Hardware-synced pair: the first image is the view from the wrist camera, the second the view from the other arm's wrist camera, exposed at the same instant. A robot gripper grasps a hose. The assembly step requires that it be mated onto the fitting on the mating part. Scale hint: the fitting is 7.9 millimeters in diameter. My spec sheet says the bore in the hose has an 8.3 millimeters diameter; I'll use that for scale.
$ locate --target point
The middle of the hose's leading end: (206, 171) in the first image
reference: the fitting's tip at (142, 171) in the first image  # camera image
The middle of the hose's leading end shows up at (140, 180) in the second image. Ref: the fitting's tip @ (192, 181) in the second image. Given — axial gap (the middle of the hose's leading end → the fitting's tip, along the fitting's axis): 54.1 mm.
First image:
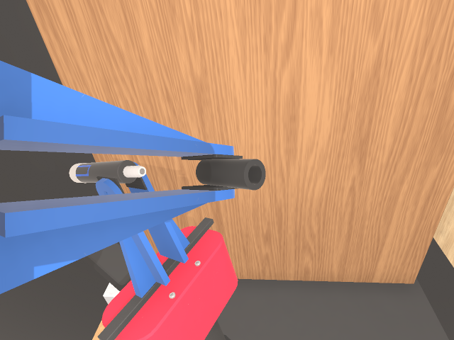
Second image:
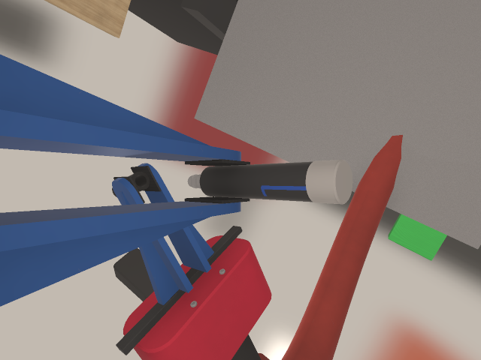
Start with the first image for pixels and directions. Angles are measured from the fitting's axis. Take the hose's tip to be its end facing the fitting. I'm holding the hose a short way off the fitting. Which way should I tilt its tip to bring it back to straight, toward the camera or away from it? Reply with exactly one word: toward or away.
toward
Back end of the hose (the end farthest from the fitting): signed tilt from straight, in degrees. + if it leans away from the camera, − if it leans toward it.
-11.8°
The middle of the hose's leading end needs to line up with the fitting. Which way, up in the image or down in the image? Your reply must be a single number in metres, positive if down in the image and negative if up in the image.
-0.0011
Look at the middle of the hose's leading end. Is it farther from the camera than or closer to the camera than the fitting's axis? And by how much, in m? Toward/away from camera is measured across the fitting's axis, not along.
Farther, 0.0009 m
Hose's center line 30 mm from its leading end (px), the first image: (246, 174)
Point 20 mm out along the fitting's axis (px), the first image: (162, 170)
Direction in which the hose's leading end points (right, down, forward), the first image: [-0.64, -0.03, 0.77]
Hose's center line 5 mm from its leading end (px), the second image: (137, 182)
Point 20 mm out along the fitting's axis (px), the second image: (171, 181)
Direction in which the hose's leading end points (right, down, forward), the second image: [0.67, -0.20, -0.71]
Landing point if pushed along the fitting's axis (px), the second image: (190, 180)
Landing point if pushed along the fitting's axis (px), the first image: (143, 173)
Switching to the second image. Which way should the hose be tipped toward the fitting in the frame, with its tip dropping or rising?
dropping
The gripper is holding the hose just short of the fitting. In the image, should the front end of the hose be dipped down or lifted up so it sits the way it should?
down
